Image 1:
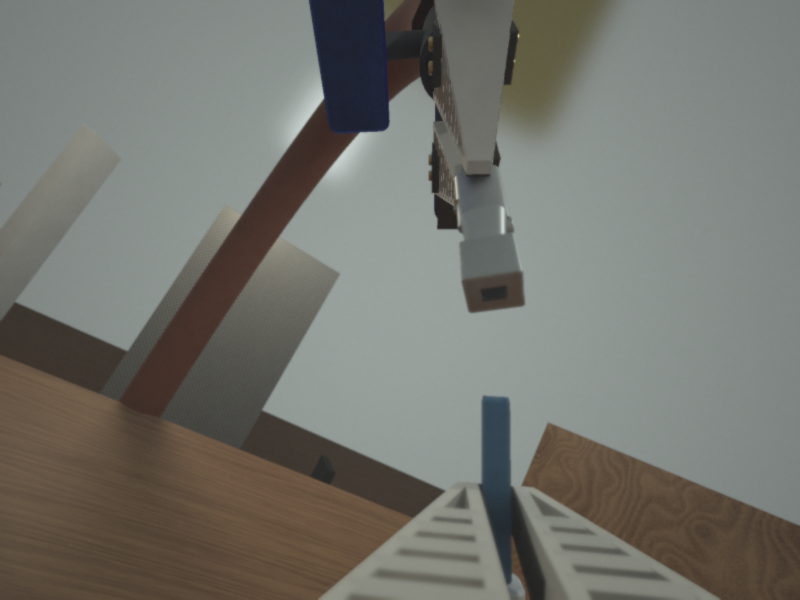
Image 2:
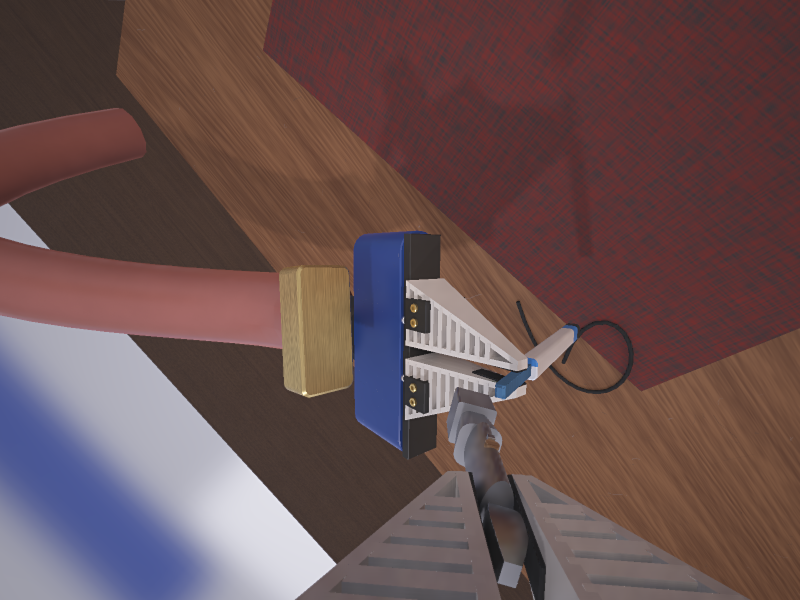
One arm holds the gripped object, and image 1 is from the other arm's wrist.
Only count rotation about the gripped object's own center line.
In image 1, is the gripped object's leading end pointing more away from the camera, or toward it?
Toward
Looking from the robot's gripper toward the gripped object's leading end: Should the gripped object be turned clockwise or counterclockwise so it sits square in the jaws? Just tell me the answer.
Counterclockwise
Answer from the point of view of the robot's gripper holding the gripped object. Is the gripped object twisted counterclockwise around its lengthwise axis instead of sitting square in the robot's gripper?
No
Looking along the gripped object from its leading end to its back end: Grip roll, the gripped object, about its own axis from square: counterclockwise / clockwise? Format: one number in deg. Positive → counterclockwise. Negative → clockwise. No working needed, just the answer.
13
